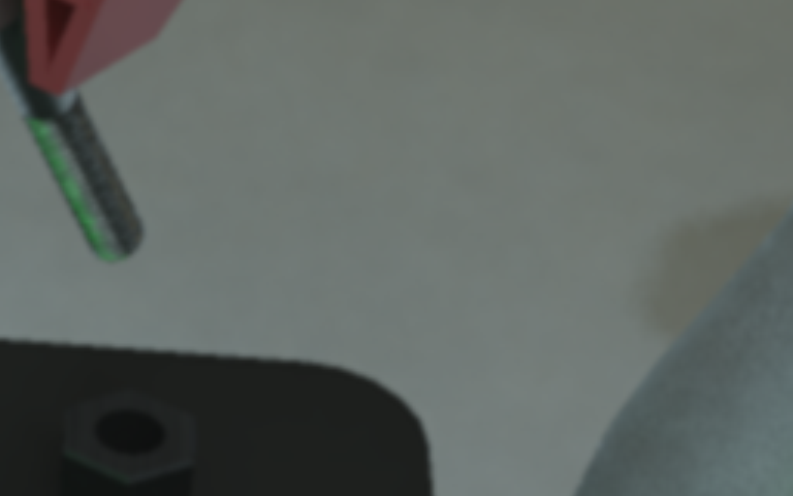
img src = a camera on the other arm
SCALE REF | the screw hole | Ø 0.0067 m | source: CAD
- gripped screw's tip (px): (118, 239)
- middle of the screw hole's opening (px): (129, 432)
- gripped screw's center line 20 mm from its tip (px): (55, 114)
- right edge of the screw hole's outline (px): (165, 435)
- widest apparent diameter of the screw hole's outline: 71 px
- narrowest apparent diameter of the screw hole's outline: 45 px
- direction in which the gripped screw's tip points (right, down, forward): [0.41, 0.61, 0.67]
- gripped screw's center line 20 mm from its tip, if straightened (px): (132, 73)
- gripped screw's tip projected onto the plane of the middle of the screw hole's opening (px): (115, 272)
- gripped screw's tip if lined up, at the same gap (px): (132, 397)

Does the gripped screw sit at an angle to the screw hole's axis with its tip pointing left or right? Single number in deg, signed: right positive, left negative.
+20

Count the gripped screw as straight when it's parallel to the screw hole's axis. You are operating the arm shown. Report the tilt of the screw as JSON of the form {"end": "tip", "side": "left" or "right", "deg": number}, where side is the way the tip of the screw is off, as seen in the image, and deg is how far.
{"end": "tip", "side": "right", "deg": 20}

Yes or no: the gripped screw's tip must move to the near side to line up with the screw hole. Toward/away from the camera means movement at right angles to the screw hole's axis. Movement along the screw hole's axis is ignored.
yes

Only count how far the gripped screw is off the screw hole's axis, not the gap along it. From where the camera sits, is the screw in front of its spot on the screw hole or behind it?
behind

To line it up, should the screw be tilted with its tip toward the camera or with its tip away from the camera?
Tilt it 16° with its tip toward the camera.

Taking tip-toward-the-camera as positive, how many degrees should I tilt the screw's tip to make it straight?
16 degrees
